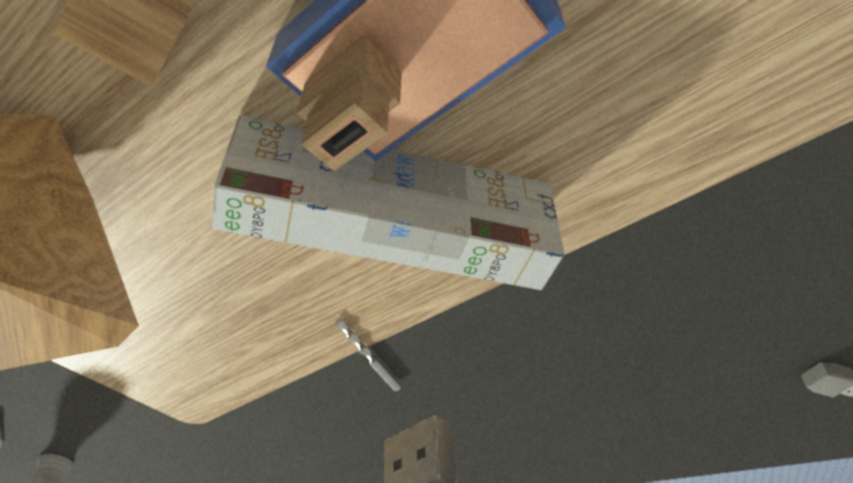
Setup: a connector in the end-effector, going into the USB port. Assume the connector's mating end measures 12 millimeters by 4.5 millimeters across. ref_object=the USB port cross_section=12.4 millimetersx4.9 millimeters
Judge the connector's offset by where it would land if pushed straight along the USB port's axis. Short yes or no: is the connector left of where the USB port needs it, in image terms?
No
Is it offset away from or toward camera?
Away
